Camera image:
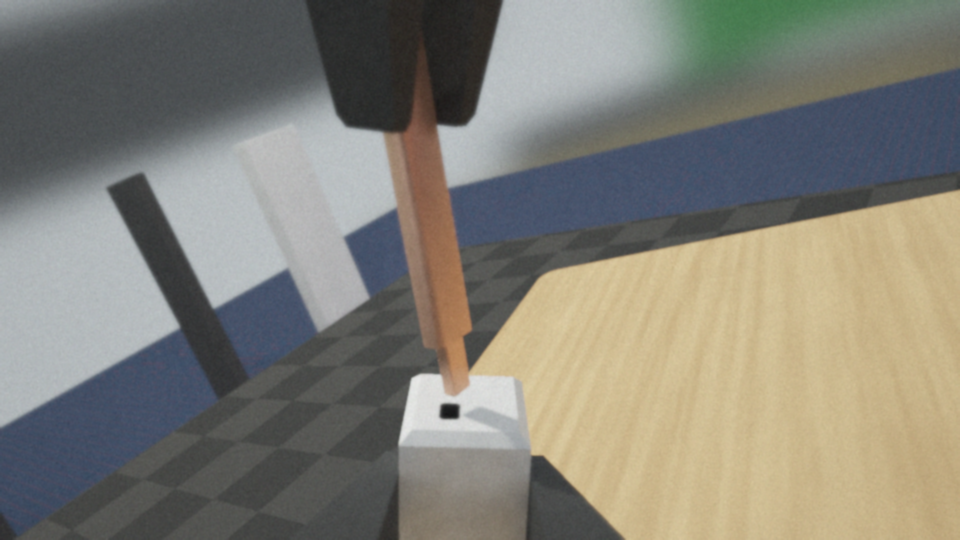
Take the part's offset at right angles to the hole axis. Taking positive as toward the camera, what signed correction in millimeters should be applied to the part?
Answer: +1.3 mm
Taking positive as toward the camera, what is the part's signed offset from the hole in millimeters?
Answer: -1.3 mm
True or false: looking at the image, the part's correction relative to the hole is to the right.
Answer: False
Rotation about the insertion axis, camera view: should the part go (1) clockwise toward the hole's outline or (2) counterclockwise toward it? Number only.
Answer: 2
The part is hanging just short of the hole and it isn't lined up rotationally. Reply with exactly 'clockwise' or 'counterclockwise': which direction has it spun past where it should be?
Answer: clockwise
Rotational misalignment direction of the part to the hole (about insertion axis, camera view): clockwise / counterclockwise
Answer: clockwise
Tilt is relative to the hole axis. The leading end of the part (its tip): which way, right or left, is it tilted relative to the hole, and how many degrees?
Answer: Right, 11°
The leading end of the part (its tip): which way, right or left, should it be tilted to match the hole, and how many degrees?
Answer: Left, 11°
